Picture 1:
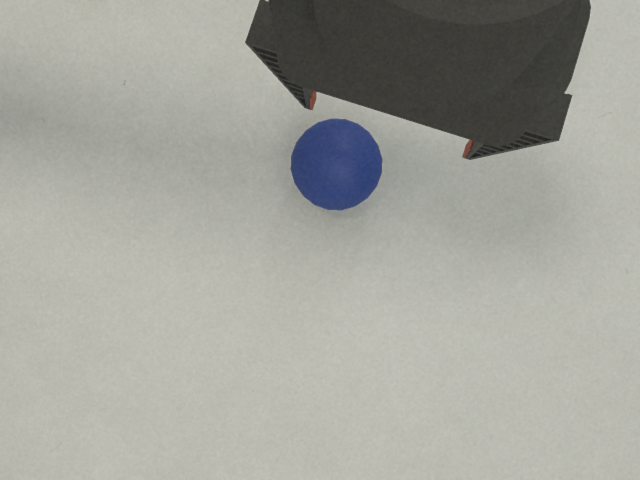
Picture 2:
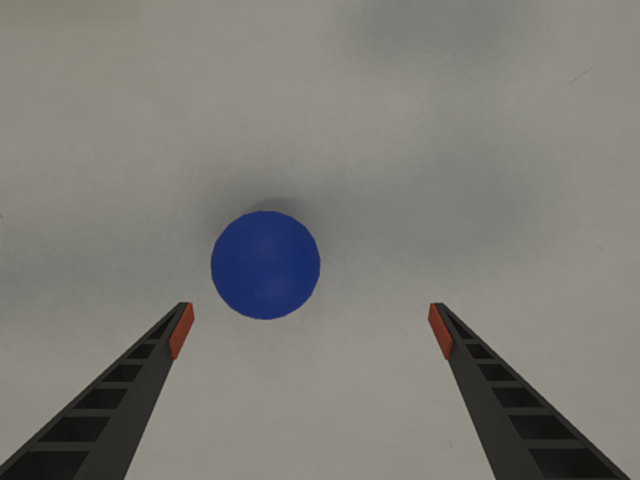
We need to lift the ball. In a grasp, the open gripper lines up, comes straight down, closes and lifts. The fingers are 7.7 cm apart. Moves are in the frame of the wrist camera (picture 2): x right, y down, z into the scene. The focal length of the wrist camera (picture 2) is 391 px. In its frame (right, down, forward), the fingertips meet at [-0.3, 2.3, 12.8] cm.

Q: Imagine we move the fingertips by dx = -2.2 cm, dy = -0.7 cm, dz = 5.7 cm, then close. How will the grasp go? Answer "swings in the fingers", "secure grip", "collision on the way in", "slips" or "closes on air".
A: secure grip
